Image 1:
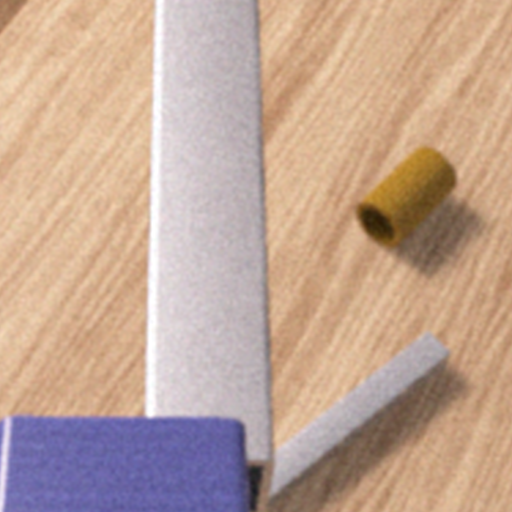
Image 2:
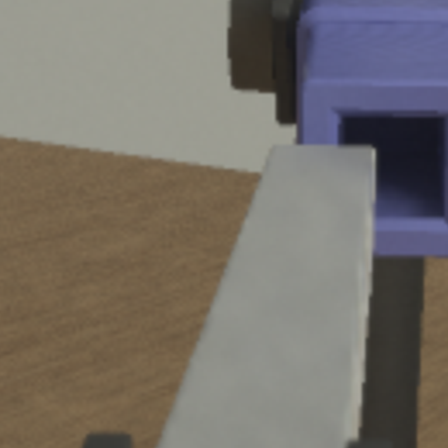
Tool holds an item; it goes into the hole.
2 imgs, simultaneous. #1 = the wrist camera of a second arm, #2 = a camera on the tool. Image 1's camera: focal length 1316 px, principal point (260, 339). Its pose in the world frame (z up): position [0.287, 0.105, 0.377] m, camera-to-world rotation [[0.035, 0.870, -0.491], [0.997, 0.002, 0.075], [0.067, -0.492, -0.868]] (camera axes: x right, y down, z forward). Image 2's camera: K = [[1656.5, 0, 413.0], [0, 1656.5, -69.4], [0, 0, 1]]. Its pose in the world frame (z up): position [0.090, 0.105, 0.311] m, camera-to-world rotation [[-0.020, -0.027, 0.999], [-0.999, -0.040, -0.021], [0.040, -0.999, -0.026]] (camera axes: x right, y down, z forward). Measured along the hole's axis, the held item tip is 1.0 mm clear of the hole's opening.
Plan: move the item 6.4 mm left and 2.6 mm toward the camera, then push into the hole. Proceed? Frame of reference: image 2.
No. That move goes the wrong way. Swing the item's tail end 7° away from the camera, pivoting on its tip. Shift the item 6.4 mm right and 2.6 mm toward the camera. Then push it straight in.
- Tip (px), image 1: (206, 489)
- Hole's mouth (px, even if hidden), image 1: (122, 482)
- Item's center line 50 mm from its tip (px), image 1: (205, 32)
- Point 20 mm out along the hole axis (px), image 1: (127, 286)
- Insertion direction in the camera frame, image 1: [0.05, 0.77, -0.64]
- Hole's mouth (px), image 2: (391, 171)
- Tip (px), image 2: (322, 197)
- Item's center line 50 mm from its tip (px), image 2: (282, 384)
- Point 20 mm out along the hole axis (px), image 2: (391, 253)
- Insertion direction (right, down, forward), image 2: [-0.01, -0.20, 0.98]
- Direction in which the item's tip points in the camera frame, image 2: [0.00, -0.08, 1.00]
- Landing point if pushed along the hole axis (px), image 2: (322, 193)
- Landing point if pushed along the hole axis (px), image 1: (207, 499)
